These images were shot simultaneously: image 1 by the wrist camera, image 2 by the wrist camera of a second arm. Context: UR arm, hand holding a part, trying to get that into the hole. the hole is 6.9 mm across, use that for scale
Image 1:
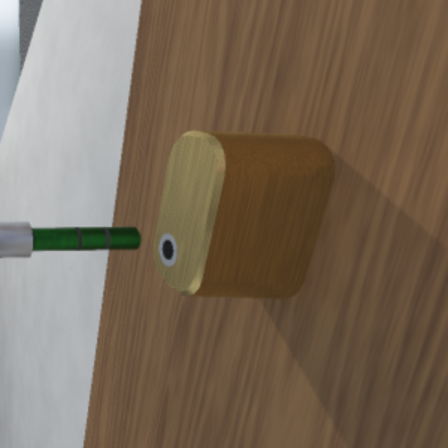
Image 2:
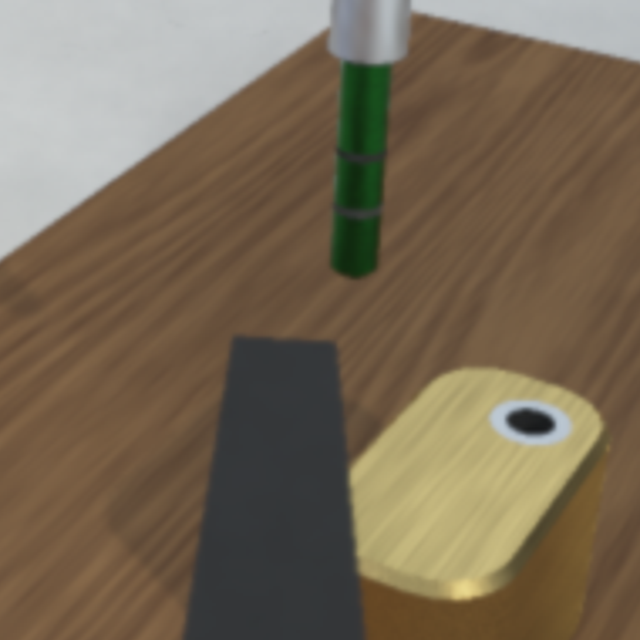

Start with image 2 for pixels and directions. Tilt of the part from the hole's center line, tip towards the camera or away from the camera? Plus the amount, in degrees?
Towards, 2.5 degrees

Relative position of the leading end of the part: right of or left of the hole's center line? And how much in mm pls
Left, 25 mm

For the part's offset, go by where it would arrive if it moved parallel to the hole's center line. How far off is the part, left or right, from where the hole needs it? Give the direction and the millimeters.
25 mm left

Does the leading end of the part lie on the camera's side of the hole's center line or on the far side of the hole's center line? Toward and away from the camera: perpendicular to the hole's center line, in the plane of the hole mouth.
Camera's side

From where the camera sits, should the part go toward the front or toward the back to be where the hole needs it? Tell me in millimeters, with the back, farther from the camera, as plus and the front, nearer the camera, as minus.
+4 mm

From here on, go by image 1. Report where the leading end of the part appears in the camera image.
(138, 238)

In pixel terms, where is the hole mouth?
(167, 249)

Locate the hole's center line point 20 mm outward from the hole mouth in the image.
(109, 247)

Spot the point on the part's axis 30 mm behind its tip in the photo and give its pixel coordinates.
(28, 239)

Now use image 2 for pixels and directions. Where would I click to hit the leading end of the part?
(353, 271)

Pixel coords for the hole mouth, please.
(530, 422)

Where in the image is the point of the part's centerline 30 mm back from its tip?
(367, 49)

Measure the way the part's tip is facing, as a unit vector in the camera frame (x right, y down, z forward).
[-0.04, 0.90, 0.44]

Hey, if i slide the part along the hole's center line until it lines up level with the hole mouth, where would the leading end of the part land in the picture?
(341, 416)

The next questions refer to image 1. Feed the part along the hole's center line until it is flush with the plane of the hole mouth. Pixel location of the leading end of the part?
(219, 240)
